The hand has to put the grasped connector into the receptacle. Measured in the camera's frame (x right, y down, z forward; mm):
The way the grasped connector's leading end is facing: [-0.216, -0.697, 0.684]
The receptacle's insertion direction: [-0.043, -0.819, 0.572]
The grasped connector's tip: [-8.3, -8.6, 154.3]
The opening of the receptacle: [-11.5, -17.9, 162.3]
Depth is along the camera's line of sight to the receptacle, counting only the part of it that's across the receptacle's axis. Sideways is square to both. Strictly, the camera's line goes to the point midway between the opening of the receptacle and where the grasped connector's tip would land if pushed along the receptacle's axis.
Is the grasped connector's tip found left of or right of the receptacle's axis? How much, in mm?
Right, 2.6 mm

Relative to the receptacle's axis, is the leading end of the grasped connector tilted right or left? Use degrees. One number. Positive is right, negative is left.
-10

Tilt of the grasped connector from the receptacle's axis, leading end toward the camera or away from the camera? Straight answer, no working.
Away

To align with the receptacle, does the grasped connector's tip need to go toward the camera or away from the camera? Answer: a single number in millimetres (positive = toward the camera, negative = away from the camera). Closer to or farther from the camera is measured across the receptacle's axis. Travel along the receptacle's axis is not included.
-1.4
